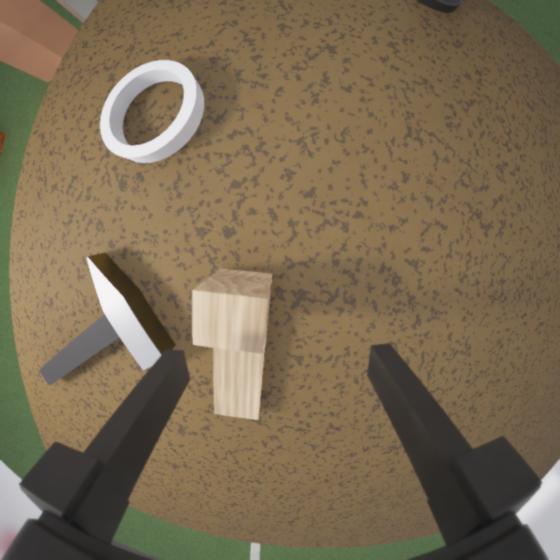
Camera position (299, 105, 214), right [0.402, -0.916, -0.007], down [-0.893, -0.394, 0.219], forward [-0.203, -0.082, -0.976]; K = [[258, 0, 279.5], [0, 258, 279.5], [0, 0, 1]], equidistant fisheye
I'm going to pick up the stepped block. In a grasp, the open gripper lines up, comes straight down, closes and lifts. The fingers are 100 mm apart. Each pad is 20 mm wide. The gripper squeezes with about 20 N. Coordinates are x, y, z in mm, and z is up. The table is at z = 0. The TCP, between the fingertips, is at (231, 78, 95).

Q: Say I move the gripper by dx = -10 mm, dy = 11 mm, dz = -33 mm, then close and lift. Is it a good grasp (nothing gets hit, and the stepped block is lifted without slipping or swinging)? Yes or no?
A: Yes

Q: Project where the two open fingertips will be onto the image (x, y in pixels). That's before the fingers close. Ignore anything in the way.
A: (185, 343) and (332, 341)
